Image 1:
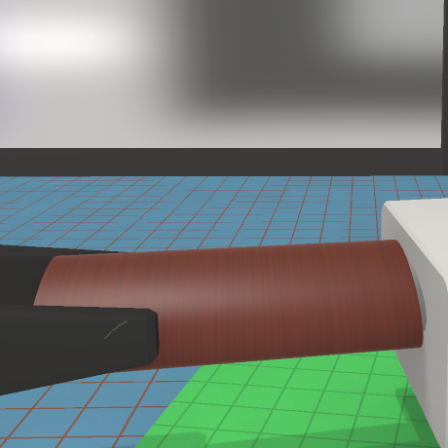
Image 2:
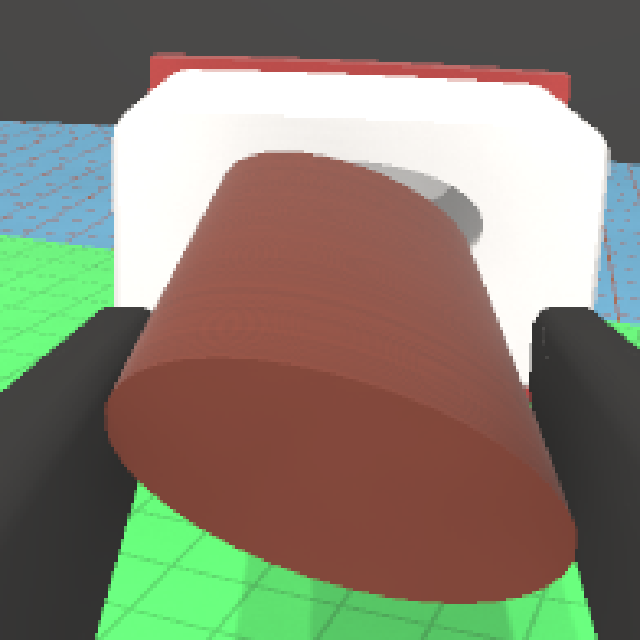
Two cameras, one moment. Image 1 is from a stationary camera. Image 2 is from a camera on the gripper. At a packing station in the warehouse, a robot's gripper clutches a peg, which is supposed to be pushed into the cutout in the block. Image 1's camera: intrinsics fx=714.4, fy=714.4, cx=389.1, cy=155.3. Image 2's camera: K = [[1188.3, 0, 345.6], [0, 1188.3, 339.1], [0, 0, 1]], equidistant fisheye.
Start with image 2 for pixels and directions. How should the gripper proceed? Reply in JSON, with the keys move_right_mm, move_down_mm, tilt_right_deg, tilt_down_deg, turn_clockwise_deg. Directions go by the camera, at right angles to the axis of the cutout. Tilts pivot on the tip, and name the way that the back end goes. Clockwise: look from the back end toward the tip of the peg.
{"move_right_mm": 0.2, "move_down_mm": 0.0, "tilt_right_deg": 0, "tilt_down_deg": 0, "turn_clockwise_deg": -18}
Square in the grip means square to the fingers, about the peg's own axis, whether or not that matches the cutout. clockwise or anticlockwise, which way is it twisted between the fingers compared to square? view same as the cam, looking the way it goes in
clockwise
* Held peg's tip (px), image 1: [405, 290]
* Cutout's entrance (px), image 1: [406, 290]
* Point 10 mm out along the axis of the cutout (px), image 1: [372, 292]
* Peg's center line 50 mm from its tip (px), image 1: [224, 301]
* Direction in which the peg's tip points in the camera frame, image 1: [0.98, -0.02, 0.20]
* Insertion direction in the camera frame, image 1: [0.98, -0.03, 0.21]
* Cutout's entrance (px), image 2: [348, 221]
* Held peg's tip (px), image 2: [347, 222]
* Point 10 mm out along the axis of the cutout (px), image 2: [349, 237]
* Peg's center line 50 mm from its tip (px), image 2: [347, 320]
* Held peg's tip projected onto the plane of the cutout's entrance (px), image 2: [347, 221]
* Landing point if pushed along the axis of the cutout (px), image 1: [406, 289]
